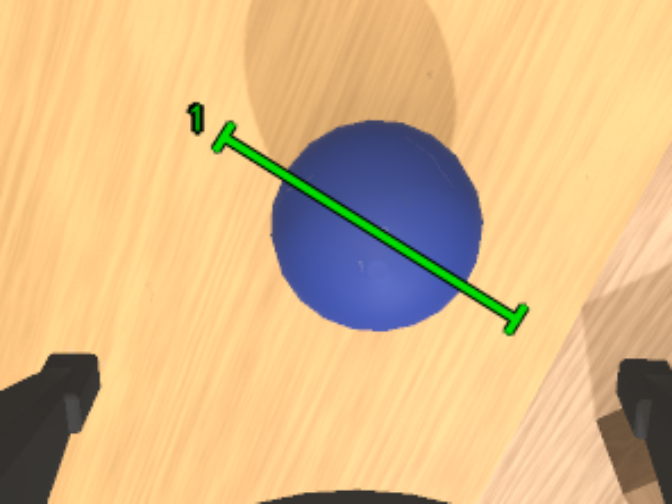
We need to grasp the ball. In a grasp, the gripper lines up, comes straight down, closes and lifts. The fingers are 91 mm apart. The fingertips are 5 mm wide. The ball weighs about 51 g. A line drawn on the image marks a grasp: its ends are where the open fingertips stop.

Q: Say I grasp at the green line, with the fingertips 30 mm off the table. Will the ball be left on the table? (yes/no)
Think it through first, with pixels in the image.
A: Open fingertips: (223, 137) and (516, 319)
Way in: clear.
The fingers overlap it by 25 mm from their tips.
Width at the pads: 54 mm
Once gripped, the pads press on it about 10° from head-on.
Weight: about 51 g
Center of mass: (376, 226), 1 mm horizontally from the middle of where it's gripped
The pads can hold that.
Answer: no
